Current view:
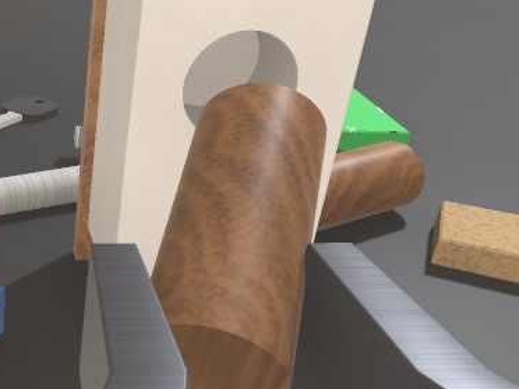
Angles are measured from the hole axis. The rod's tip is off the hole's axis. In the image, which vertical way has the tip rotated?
Up
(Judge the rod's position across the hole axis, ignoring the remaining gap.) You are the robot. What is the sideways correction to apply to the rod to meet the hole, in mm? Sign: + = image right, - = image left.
+3 mm
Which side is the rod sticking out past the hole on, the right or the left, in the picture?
left
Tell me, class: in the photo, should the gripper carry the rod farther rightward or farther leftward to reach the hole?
It should carry it farther rightward.
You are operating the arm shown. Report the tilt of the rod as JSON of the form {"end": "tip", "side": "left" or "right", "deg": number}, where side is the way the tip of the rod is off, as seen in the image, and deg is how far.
{"end": "tip", "side": "right", "deg": 22}
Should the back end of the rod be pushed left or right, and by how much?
Right, 22°
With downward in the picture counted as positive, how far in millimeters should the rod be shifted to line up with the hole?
-1 mm
